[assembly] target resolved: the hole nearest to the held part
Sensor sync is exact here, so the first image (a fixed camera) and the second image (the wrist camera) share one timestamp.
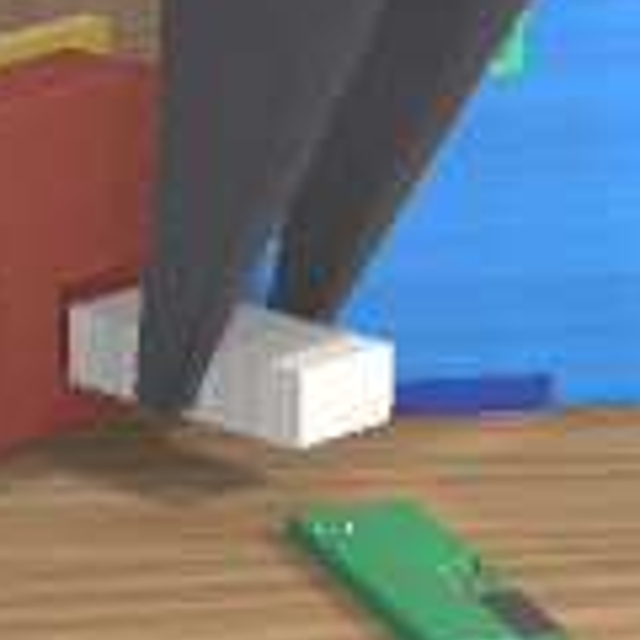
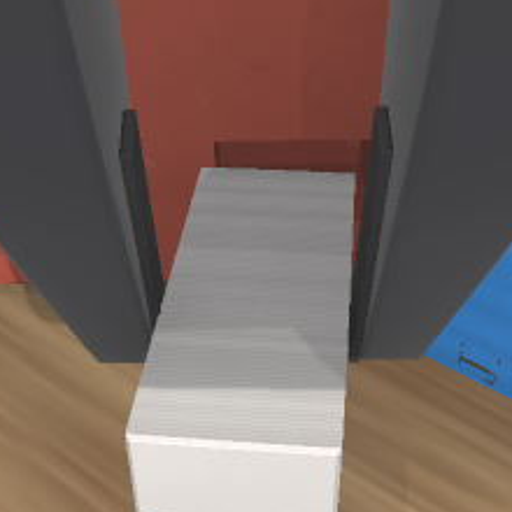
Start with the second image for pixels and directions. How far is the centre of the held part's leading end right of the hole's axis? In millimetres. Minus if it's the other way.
-2.2

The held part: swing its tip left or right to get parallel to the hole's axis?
Left

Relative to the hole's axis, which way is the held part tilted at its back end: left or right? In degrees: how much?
6° left

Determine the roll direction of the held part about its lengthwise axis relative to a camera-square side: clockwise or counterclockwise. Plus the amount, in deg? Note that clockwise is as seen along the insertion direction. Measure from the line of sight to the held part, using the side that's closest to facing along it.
7° counterclockwise

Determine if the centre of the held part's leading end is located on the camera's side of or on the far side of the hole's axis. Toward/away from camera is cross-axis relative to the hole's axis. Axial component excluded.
Far side

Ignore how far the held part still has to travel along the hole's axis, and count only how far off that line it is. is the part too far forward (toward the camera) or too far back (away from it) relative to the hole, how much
too far back, 1.2 mm

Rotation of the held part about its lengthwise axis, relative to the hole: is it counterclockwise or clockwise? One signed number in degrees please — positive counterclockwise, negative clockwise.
0

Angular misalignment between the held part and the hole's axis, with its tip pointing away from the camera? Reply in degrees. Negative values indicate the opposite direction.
+2

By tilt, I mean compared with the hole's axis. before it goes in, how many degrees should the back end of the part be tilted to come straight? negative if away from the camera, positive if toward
-2°
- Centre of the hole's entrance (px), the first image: [103, 313]
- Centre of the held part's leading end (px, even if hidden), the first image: [113, 330]
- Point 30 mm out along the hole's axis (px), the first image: [264, 356]
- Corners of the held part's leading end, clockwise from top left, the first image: [68, 308], [156, 284], [156, 351], [69, 377]
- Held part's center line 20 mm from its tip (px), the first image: [210, 358]
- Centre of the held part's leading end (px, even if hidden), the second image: [278, 207]
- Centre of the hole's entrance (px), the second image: [294, 182]
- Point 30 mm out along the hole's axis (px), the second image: [305, 339]
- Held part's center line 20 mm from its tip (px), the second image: [262, 305]
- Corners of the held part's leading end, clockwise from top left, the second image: [205, 168], [351, 175], [347, 245], [209, 238]
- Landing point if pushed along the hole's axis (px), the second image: [277, 191]
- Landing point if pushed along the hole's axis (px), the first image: [93, 325]

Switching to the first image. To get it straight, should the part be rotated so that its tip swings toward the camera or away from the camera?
Toward the camera

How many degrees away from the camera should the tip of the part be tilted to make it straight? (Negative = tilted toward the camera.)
-7°

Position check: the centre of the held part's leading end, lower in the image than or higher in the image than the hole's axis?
Lower

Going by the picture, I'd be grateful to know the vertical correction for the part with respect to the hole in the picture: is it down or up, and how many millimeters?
Up, 2.1 mm
